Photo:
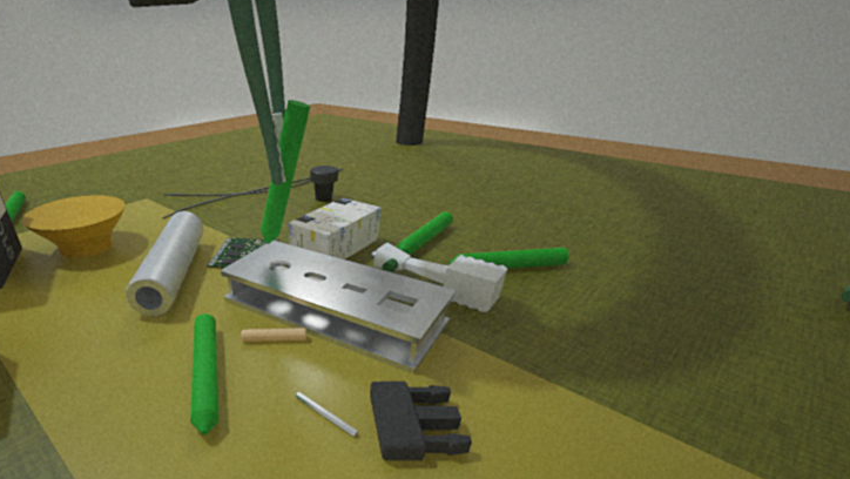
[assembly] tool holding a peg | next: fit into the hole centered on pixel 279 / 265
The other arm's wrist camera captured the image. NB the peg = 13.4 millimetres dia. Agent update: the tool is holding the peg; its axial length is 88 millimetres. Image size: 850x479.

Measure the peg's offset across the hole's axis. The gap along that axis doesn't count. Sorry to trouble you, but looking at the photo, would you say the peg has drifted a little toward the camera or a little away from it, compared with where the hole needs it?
away
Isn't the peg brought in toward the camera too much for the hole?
No
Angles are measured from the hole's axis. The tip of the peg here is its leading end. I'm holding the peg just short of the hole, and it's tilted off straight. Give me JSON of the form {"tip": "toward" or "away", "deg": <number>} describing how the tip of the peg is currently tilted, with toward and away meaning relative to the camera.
{"tip": "away", "deg": 2.8}
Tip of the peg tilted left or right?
Left
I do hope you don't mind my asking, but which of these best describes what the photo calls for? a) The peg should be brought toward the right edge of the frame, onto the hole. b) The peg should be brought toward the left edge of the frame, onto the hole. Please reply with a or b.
a
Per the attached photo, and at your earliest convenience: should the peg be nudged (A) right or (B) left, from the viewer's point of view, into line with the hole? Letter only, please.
A
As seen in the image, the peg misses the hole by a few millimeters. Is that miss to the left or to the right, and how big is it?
To the left, 7.2 mm
